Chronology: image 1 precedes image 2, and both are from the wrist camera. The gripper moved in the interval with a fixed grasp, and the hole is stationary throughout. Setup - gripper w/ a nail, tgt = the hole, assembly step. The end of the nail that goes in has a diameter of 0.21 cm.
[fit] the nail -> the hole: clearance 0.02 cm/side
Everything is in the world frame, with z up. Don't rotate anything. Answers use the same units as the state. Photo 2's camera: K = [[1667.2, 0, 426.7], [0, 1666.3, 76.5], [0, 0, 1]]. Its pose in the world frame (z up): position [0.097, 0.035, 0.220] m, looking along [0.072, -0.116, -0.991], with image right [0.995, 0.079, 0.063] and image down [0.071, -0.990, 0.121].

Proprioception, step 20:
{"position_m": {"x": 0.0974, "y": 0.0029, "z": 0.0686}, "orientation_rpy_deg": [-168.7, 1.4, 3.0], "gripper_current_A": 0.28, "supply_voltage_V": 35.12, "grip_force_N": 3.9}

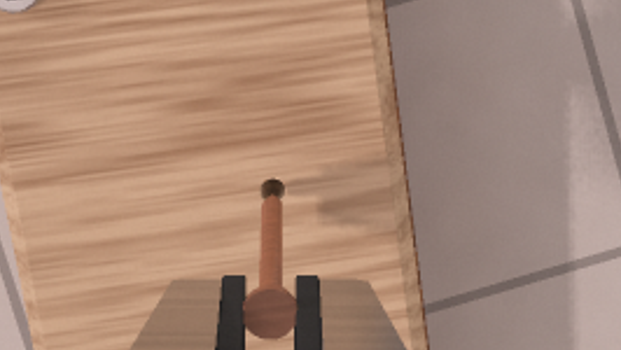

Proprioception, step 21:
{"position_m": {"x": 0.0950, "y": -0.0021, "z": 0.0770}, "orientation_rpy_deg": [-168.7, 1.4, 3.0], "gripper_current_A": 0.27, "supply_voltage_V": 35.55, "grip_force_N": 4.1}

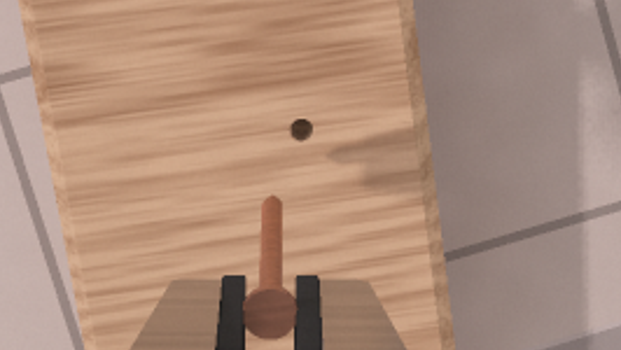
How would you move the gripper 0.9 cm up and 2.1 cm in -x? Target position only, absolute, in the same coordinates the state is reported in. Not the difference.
{"x": 0.0740, "y": -0.0021, "z": 0.0860}

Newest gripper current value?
0.27 A
